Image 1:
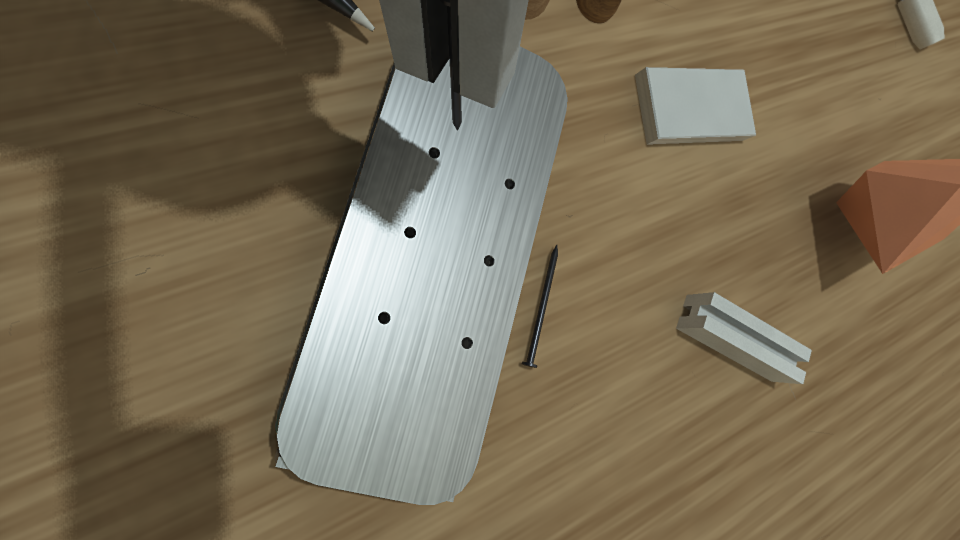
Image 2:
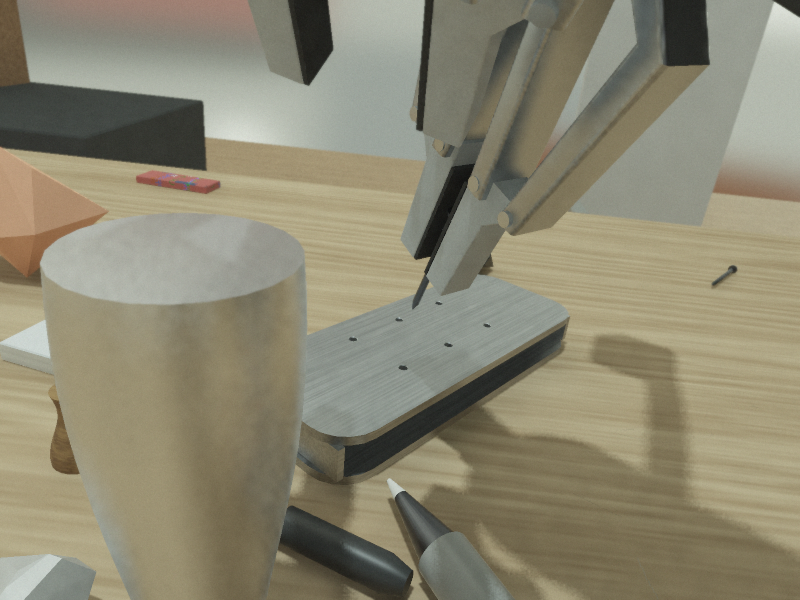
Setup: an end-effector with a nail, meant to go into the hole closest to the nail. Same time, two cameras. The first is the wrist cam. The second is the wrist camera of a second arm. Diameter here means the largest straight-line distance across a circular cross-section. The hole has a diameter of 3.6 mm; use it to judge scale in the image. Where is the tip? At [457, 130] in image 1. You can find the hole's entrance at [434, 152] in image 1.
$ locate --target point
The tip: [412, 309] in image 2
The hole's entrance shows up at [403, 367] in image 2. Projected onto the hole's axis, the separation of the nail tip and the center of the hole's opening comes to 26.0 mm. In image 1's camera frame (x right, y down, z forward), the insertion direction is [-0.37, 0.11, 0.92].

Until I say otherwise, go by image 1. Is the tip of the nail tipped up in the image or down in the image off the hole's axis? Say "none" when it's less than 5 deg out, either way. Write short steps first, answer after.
Tip at [457, 130]
10 mm back along its center line: [456, 108]
If it were straight, that would be at [469, 118]
The difference has a component of 8.6 px up in the image
At about 3.39 px/mm, that's 8.6 / 3.39 = 2.5 mm
Its top leans asin(2.5 / 10) = 14° that way, so its tip points down in the image
Answer: Down

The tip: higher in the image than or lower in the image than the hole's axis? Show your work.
Tip at [457, 130], hole at [434, 152]
Gap along the axis ≈ 26.0 mm
Pushed straight in, it lands at [432, 155]
Its miss has a component of 3.4 px down in the image
Scale that way ≈ 2.83 px/mm
Offset = 3.4 / 2.83 = 1.2 mm
Answer: Lower

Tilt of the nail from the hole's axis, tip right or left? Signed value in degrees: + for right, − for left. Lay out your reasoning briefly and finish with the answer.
Tip at [457, 130]
10 mm back along its center line: [456, 108]
If it were straight, that would be at [469, 118]
The difference has a component of 11.4 px left
At about 3.37 px/mm, that's 11.4 / 3.37 = 3.4 mm
Its top leans asin(3.4 / 10) = 20° that way, so its tip points right
Answer: 20

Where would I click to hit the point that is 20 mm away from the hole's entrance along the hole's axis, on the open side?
[453, 133]

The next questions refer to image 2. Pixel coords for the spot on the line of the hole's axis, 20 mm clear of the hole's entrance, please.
[408, 323]

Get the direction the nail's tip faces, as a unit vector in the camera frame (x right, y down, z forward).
[-0.27, 0.64, 0.72]

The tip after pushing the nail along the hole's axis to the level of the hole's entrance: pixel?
[406, 366]

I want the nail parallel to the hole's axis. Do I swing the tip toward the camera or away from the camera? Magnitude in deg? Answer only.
Toward, 22 deg

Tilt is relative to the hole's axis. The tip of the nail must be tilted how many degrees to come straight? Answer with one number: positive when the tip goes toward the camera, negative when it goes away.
+22°
